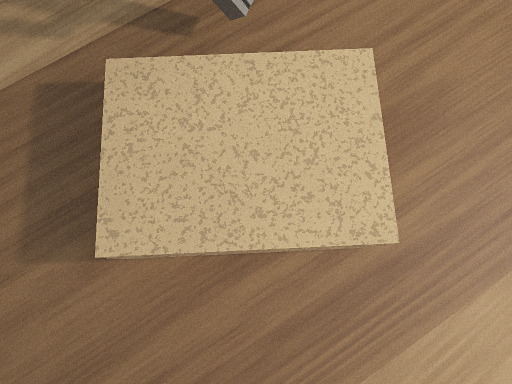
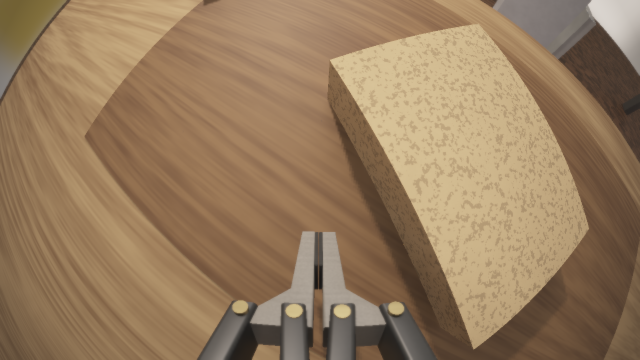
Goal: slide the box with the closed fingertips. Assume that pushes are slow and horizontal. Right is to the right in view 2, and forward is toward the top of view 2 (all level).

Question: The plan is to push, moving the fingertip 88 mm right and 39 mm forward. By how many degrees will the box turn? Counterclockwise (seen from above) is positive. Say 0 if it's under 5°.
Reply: 0

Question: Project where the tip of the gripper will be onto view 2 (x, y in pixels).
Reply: (489, 158)

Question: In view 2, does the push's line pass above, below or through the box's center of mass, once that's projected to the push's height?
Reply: Through it

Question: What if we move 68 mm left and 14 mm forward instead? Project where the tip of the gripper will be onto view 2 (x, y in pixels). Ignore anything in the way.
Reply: (172, 207)
